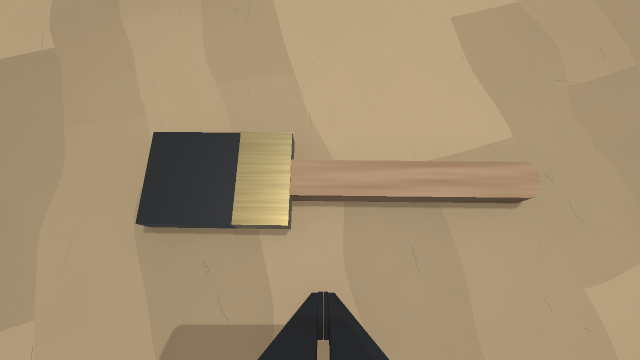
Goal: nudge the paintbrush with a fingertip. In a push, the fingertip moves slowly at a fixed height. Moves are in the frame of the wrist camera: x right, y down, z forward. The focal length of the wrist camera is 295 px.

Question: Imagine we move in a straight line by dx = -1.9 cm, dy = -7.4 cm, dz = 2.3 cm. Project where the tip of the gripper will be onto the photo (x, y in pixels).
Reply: (287, 141)

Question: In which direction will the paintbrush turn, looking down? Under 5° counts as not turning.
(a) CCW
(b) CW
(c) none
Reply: c
